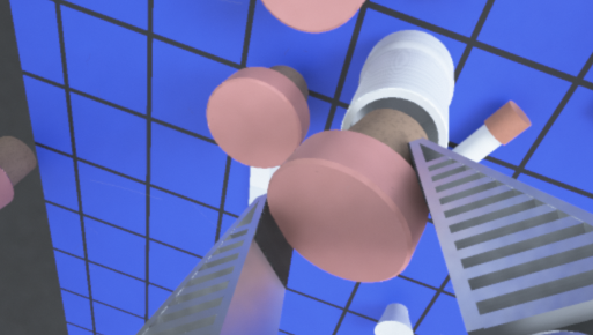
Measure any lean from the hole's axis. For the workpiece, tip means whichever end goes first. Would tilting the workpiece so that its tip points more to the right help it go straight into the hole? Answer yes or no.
no

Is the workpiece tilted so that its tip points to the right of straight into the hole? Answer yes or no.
yes

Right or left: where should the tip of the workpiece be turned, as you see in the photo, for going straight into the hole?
left

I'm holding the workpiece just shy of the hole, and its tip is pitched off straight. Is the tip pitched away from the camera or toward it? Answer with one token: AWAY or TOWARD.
TOWARD

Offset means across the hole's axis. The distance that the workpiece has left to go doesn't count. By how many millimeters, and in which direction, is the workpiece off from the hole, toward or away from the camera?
2.2 mm toward the camera

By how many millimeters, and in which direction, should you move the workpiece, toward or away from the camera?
2.2 mm away from the camera

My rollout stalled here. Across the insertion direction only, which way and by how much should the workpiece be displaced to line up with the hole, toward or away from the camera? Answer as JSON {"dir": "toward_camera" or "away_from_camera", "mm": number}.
{"dir": "away_from_camera", "mm": 2.2}
